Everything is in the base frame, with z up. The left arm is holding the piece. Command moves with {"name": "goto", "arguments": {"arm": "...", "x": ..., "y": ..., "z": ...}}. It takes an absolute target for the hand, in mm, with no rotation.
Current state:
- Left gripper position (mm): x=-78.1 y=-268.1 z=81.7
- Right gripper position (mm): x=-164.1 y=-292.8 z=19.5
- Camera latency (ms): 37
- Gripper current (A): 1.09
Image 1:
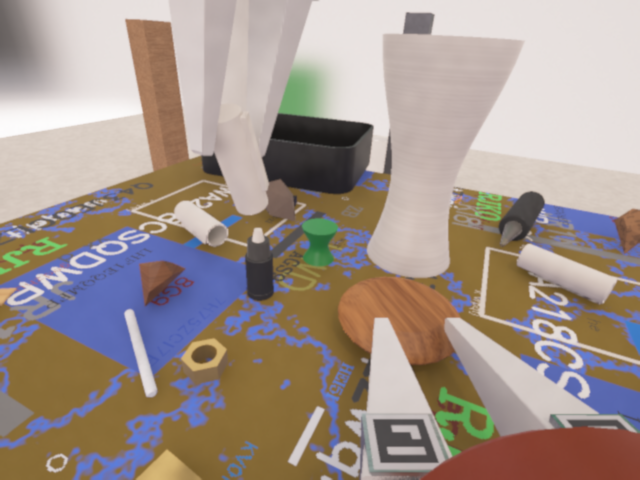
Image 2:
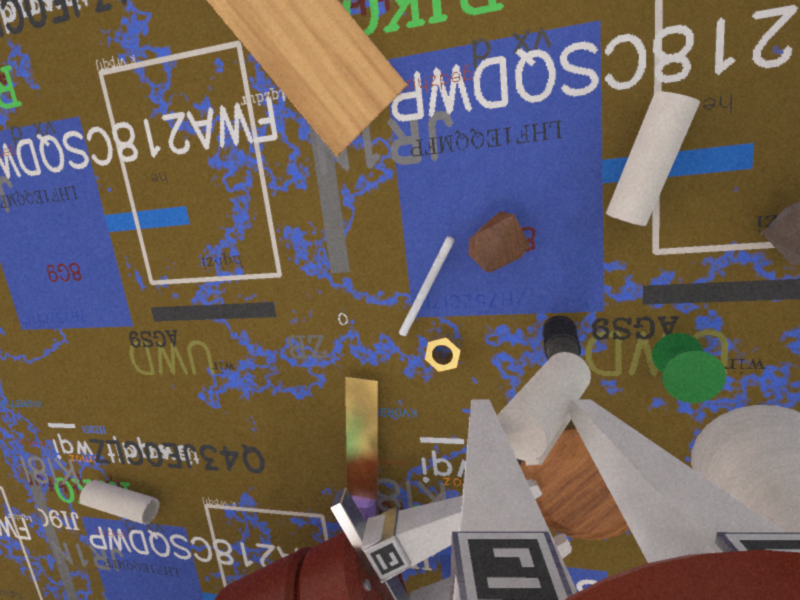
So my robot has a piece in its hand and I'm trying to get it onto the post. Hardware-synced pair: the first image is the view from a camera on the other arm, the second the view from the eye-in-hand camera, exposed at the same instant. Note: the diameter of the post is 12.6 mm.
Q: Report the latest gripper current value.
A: 1.09 A
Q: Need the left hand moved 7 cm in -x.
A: {"name": "goto", "arguments": {"arm": "left", "x": -148.1, "y": -268.1, "z": 81.7}}
